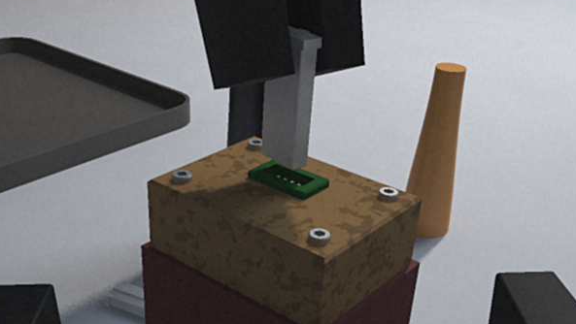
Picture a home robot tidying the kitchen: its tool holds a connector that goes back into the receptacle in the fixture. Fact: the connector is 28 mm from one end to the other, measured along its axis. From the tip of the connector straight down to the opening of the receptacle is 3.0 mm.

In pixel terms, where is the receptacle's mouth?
[288, 174]

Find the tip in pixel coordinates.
[283, 160]

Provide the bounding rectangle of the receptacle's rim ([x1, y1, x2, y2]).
[261, 163, 315, 186]

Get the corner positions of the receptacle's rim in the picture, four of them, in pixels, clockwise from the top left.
[261, 170], [275, 163], [315, 179], [302, 186]

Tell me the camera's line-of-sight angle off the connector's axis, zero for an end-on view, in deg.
66°

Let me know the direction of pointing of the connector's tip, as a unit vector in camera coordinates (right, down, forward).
[-0.05, 0.86, 0.51]

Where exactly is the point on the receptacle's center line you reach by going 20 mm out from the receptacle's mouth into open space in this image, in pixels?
[294, 88]

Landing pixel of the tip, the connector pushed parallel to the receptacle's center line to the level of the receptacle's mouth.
[282, 172]

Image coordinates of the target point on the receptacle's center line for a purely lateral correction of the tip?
[289, 162]

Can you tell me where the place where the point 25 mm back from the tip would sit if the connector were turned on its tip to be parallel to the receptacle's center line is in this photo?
[290, 48]

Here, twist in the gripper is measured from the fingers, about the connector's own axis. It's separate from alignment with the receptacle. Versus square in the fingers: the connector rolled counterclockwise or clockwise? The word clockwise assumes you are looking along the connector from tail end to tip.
counterclockwise

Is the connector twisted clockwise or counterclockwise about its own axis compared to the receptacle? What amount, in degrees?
clockwise, 11°

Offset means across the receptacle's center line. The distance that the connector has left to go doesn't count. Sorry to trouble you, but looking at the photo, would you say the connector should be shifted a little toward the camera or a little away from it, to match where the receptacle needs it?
toward

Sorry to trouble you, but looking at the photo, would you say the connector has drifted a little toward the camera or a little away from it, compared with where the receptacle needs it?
away
